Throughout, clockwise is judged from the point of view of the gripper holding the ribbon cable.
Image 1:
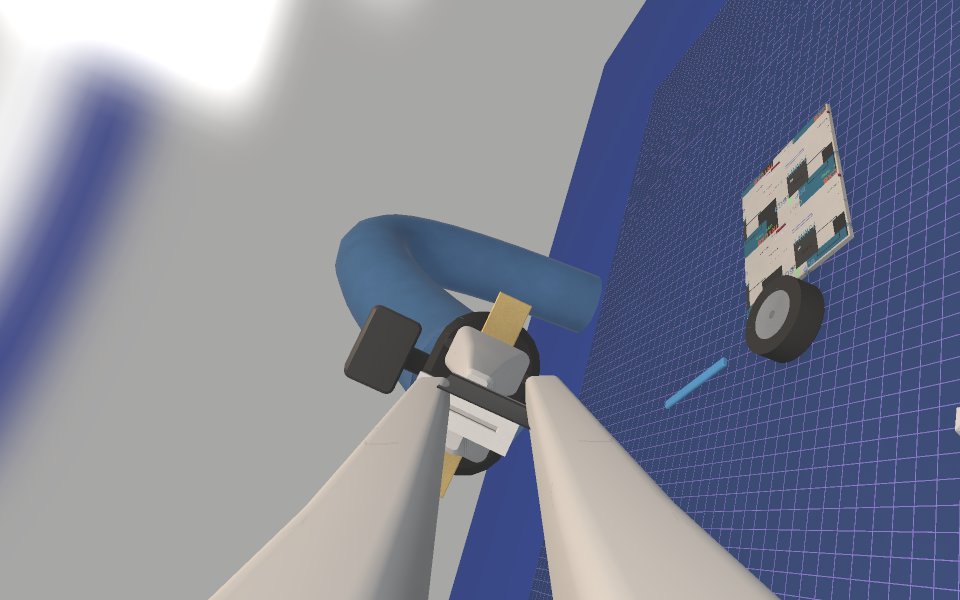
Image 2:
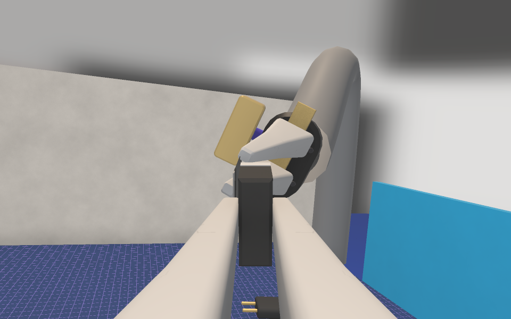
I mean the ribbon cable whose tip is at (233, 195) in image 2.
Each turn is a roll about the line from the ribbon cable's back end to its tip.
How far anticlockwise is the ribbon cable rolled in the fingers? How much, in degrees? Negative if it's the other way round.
-25
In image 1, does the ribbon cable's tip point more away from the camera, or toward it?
Away
